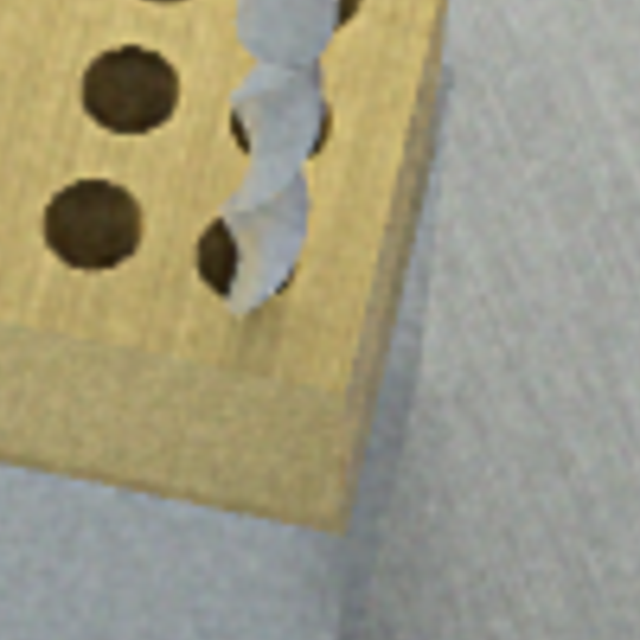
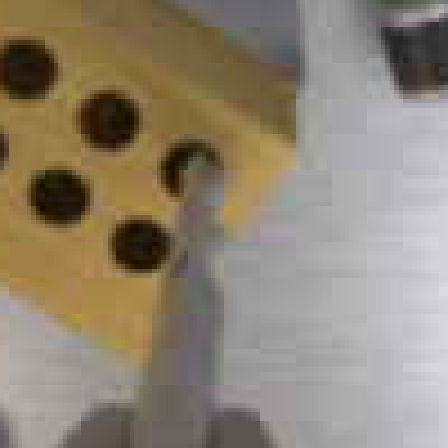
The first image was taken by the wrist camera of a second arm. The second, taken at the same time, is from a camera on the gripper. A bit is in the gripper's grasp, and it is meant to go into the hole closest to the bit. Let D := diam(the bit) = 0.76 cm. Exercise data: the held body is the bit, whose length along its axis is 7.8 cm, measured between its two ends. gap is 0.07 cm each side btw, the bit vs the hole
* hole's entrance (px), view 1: (247,256)
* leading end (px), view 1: (256,282)
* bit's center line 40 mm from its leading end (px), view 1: (282,47)
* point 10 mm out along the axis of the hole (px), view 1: (248,203)
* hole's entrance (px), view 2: (191,171)
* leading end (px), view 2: (210,173)
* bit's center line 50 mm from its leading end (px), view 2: (187,332)
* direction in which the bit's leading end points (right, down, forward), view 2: [0.04, -0.23, 0.97]
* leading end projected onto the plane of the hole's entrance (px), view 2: (210,173)
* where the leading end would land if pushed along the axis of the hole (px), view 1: (256,283)
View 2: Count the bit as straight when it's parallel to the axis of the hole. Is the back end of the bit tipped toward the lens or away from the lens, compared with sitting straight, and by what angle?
Toward the lens, 2.3°
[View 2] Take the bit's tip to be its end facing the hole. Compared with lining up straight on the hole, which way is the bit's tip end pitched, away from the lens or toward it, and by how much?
Away from the lens, 2.3°
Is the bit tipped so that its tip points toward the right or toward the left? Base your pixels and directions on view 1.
Its tip points toward the left.
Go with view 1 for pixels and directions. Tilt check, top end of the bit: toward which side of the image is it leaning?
Right
